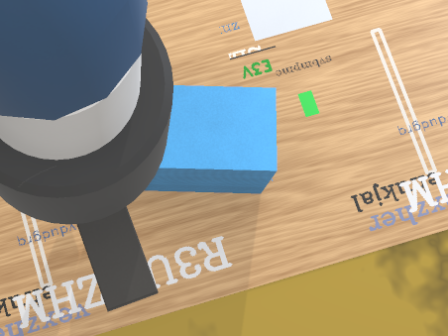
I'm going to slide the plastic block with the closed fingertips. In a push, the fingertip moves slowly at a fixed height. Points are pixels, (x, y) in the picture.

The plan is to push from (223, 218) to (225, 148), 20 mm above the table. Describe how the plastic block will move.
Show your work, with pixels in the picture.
In the picture, it goes mostly up.
The center of mass is at (196, 141).
The push's line passes right of the center of mass.
Pushing up, right of the center of mass, turns it counterclockwise.
Answer: It slides, and turns counterclockwise by about 35° (seen from above).
